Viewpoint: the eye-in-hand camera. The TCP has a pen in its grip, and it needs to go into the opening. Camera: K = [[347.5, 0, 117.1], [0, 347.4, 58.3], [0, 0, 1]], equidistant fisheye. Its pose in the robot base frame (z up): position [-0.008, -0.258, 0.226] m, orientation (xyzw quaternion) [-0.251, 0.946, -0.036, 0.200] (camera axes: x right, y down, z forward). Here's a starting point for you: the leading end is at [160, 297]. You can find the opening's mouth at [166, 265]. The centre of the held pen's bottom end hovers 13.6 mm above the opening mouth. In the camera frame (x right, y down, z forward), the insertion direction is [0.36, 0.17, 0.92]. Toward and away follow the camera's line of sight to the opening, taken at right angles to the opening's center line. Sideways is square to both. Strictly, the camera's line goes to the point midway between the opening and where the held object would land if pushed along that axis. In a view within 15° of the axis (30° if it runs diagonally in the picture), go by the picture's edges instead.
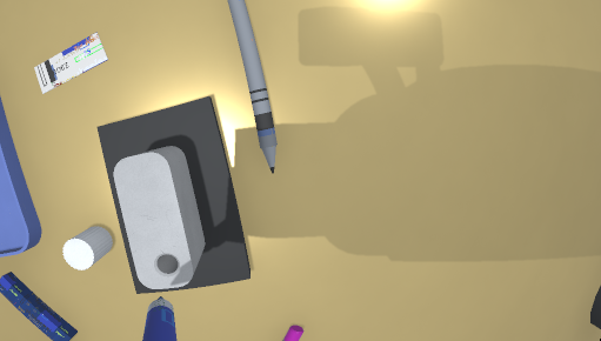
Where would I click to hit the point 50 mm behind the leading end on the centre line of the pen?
[160, 329]
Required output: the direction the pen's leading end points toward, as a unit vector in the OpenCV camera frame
[0.12, 0.42, 0.90]
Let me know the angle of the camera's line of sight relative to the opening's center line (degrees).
27°
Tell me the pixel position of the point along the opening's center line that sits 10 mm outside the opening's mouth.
[162, 272]
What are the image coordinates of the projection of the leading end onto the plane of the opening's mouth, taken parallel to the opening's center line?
[167, 285]
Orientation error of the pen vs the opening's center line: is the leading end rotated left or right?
Left
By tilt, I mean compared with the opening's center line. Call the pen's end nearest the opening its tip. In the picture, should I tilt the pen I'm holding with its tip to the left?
No
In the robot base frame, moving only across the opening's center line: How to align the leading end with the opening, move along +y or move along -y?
-y
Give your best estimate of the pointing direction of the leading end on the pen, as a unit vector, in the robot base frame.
[0.06, 0.34, -0.94]
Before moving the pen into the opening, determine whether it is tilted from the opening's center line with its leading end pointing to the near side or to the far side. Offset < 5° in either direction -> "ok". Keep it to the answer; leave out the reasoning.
Far side
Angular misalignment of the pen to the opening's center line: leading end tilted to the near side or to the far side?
Far side
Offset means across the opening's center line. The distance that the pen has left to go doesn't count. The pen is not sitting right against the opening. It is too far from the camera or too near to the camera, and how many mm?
Too far from the camera, by 11 mm.
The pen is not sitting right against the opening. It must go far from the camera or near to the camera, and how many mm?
Near to the camera, by 11 mm.
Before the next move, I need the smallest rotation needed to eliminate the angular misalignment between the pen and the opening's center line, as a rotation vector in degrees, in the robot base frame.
[-20, 4, 0]
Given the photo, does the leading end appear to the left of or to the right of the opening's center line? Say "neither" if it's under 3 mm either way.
Right
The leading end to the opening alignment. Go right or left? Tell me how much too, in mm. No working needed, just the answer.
Left, 6 mm
